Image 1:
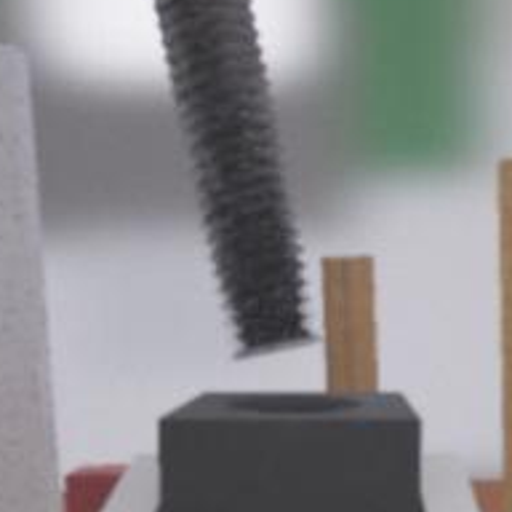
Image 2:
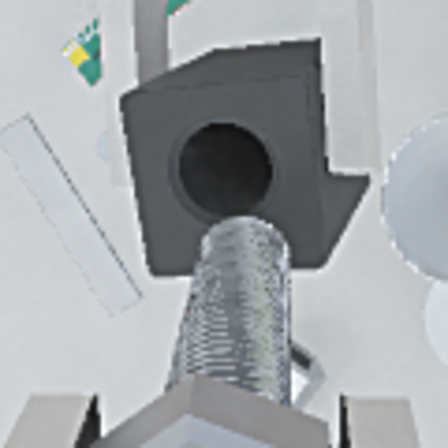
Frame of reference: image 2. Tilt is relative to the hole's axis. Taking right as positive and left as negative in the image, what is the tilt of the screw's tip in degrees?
-11.9°
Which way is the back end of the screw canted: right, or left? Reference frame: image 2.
It's canted right.
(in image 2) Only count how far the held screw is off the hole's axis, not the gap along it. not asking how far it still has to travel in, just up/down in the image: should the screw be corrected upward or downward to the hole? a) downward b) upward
b
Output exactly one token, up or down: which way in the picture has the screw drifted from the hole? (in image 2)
down
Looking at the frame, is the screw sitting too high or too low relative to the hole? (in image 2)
Too low
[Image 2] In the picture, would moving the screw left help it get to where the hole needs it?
Yes
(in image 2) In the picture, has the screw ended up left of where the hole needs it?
No
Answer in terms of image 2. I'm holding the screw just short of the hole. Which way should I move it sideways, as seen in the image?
Left.
